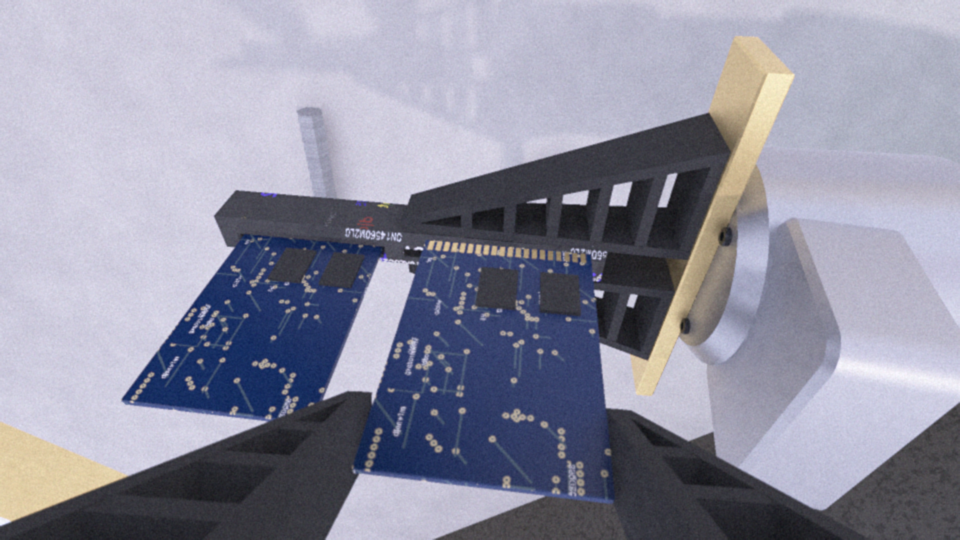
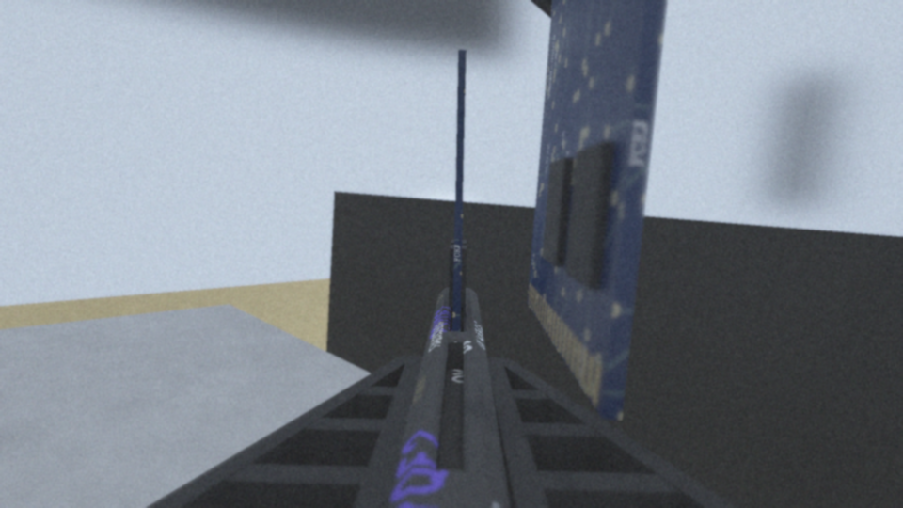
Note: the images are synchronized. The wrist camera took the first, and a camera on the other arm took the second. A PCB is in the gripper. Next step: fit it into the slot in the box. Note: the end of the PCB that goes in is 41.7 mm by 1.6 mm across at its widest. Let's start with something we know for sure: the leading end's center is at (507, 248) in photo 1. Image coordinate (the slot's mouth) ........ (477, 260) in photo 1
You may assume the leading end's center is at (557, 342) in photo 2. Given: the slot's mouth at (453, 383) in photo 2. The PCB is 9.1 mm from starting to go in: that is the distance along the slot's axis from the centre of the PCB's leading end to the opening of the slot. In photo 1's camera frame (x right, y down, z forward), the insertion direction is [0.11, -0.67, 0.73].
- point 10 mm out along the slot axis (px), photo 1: (473, 284)
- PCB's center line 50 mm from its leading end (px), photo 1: (487, 421)
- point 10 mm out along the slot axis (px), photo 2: (455, 316)
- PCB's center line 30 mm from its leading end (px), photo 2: (579, 96)
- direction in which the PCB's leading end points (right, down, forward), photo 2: [-0.06, 0.99, 0.12]
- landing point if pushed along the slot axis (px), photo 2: (554, 411)
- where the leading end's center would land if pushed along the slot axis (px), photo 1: (509, 227)
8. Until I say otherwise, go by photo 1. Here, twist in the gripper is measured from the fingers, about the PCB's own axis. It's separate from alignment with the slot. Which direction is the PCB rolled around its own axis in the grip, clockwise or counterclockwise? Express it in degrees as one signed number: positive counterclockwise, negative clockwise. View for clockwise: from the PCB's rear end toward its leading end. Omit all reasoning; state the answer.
0
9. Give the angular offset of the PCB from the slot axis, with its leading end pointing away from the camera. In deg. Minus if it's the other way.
2
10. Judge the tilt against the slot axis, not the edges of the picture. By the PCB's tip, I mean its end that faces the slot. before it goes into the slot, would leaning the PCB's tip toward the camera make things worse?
no
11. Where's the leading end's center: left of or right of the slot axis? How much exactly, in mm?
right, 7 mm
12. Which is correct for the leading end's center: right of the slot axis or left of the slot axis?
right
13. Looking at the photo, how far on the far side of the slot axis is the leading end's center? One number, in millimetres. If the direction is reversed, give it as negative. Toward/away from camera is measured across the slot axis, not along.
-14
